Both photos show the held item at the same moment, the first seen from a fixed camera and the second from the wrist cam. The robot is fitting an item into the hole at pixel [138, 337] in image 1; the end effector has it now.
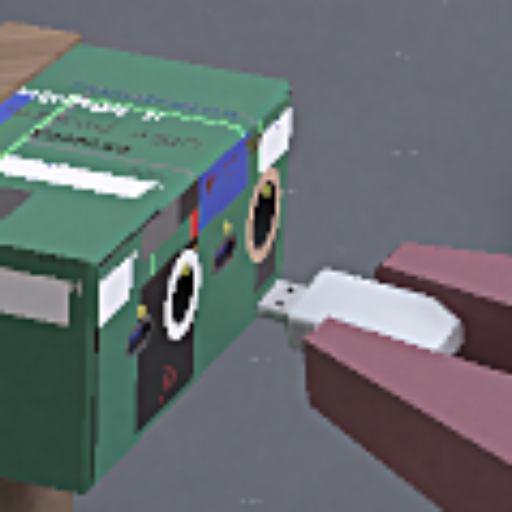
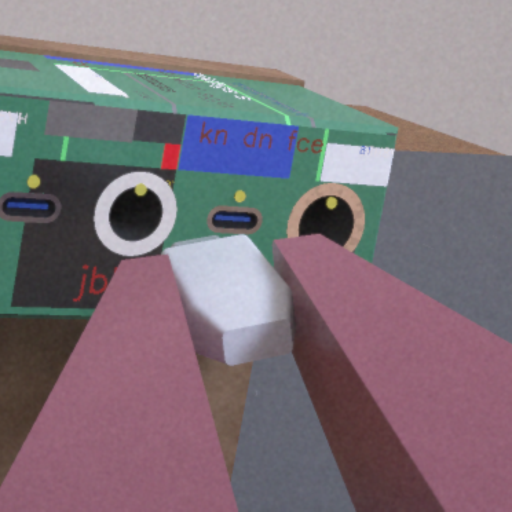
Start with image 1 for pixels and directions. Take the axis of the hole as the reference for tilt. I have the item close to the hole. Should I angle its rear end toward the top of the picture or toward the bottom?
Top
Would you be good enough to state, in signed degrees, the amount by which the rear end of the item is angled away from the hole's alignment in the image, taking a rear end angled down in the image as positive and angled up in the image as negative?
+4°
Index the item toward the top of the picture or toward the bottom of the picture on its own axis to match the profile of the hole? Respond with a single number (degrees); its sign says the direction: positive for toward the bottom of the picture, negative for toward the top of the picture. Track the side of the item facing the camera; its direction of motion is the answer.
-17
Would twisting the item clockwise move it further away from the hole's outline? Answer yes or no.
No
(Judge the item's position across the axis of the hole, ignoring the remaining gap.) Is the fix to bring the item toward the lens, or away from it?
Toward the lens, 22.3 mm.
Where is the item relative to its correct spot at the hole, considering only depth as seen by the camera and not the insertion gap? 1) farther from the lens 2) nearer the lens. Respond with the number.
1
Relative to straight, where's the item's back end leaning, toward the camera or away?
It's leaning toward the camera.
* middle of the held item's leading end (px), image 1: [267, 298]
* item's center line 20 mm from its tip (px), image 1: [379, 328]
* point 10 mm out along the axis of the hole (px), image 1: [199, 349]
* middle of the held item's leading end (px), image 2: [195, 245]
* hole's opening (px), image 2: [29, 207]
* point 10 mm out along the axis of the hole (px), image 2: [42, 229]
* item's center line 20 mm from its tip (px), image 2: [230, 299]
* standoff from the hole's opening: 12.2 mm
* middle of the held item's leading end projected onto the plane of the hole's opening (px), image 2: [167, 218]
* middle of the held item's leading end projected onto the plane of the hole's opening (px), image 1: [196, 284]
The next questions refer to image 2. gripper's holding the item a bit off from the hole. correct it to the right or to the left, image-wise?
to the left
